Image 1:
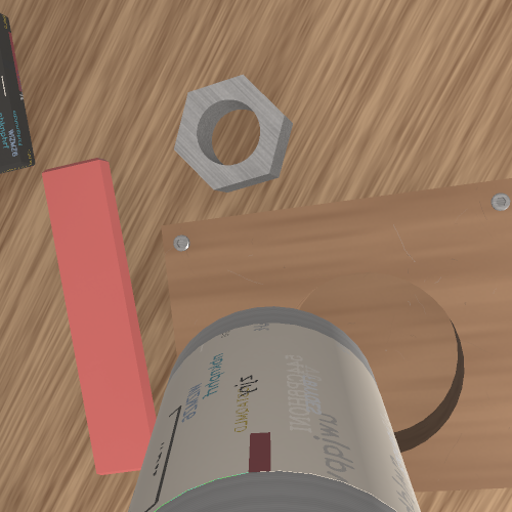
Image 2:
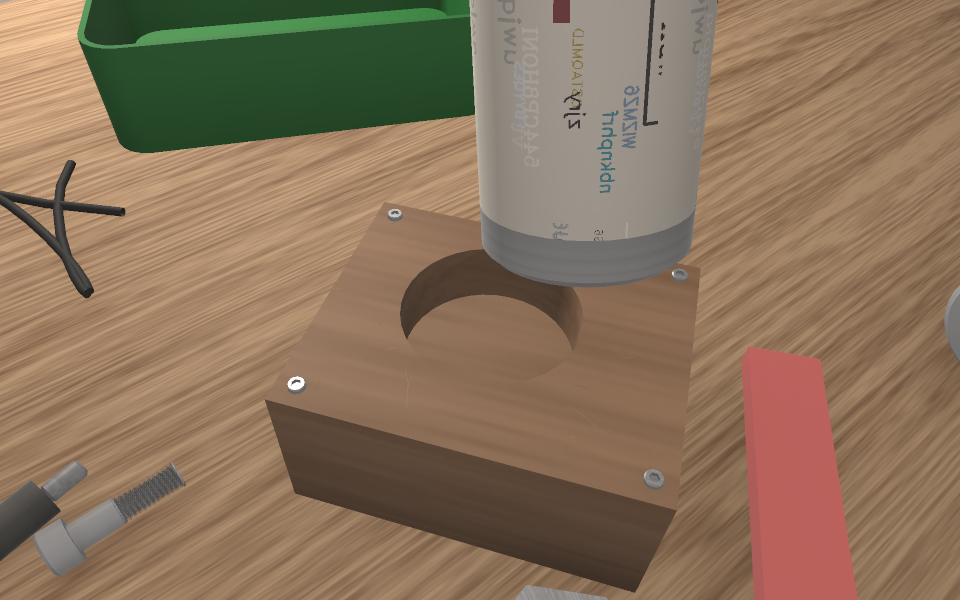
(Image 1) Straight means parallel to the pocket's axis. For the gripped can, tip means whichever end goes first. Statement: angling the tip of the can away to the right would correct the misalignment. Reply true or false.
true
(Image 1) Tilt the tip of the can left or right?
Right
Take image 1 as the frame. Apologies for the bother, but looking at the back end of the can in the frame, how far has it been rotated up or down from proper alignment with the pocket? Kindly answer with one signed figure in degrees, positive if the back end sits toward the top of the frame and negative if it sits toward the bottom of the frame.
-14°
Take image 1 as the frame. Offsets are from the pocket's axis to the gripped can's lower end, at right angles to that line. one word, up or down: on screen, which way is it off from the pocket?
down
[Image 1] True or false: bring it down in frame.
False
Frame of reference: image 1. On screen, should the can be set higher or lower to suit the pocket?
higher
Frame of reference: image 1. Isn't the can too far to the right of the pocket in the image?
No
